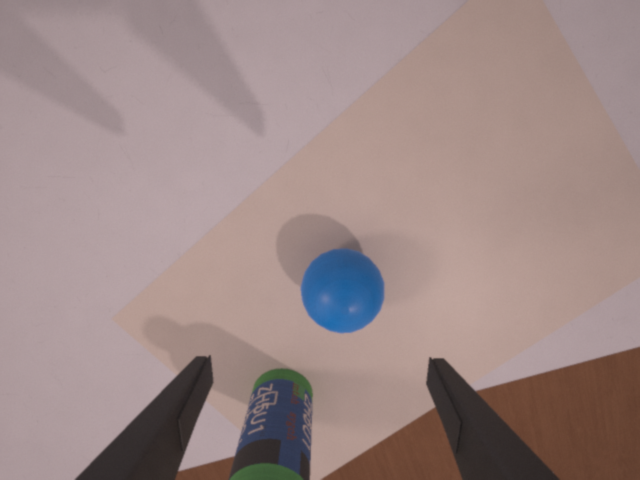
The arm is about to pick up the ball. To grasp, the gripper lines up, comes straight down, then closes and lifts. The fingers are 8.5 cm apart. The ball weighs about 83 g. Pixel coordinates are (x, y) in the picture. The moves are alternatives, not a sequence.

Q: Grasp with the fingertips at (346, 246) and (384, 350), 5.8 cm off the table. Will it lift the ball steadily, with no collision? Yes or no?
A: No

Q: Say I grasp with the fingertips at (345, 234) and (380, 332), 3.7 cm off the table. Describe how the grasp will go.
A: It's held firmly, and lifts cleanly.

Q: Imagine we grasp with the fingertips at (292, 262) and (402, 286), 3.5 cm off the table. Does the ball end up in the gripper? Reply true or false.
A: true

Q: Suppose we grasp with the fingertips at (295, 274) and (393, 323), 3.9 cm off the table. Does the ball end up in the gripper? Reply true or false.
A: true

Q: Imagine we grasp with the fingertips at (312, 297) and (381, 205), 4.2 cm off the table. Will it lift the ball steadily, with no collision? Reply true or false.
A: false

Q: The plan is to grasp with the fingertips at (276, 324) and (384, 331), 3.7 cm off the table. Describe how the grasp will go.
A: It slips out as the fingers close.
